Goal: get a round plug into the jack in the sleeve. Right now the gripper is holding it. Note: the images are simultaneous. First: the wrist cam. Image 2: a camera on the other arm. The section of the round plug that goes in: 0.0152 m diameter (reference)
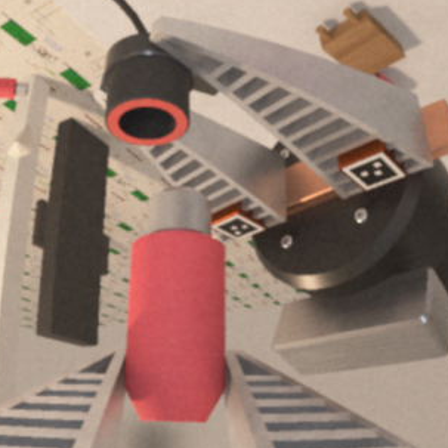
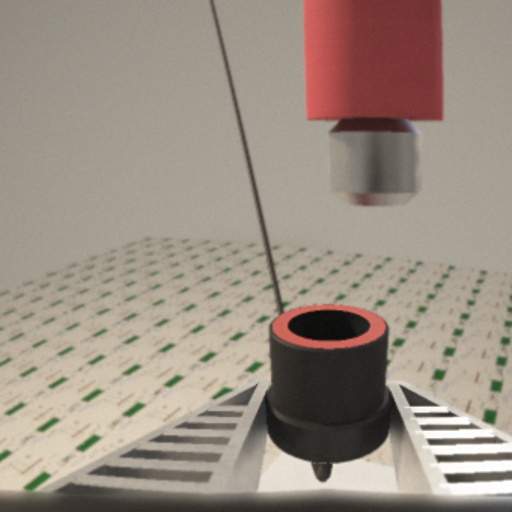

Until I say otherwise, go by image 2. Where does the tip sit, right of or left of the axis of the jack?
Right
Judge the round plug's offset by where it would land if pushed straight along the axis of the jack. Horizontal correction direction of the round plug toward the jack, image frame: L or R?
L
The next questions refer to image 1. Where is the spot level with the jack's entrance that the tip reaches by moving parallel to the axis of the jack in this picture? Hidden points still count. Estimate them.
[179, 117]
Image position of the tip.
[179, 196]
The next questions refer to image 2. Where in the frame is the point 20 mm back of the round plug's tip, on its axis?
[374, 83]
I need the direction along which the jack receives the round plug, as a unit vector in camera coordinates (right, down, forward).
[0.00, 0.89, 0.45]
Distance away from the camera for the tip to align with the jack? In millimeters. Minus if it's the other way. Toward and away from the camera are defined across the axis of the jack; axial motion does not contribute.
4.8
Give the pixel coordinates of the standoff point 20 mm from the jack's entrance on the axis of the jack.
[329, 221]
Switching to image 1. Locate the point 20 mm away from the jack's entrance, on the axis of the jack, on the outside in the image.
[145, 186]
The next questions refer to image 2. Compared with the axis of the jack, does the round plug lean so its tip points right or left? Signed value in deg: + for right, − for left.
1
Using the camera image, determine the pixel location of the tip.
[375, 202]
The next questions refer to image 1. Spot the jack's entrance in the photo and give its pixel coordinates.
[147, 123]
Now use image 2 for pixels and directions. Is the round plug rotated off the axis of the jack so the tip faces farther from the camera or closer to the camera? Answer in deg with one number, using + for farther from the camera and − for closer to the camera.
-1
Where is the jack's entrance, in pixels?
[328, 324]
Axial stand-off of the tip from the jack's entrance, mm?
24.4 mm
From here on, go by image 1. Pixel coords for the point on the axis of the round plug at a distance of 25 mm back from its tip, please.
[177, 294]
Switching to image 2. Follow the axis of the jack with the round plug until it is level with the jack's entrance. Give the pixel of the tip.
[370, 335]
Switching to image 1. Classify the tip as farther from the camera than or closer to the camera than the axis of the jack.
Closer
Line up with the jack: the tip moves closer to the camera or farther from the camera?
Farther
